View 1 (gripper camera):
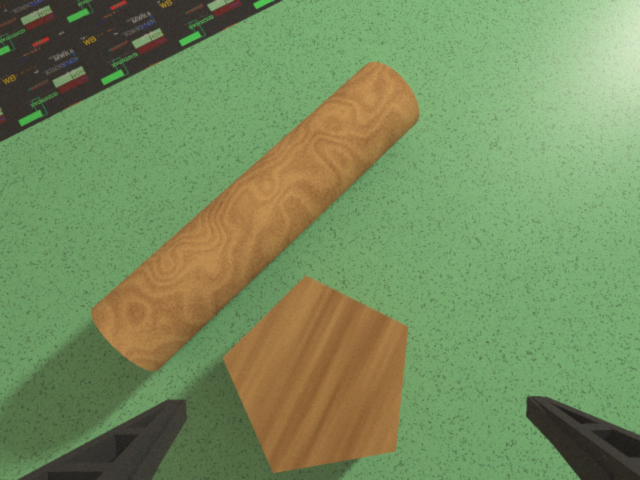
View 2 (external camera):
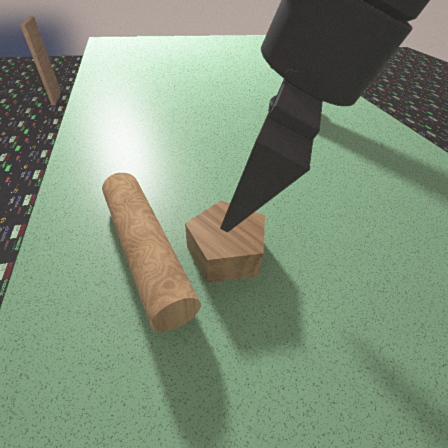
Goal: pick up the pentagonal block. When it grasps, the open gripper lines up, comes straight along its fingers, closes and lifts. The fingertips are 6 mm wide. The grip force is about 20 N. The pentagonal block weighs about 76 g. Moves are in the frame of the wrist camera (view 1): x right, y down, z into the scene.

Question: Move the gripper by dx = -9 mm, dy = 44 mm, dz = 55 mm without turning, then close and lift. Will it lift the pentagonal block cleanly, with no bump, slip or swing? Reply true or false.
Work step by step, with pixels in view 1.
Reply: Open fingertips: (208, 460) and (441, 458)
Their height above the table: 13 mm
Way in: clear.
The fingers overlap it by 8 mm from their tips.
They only catch its edge, so the first finger pushes it aside.
Answer: false
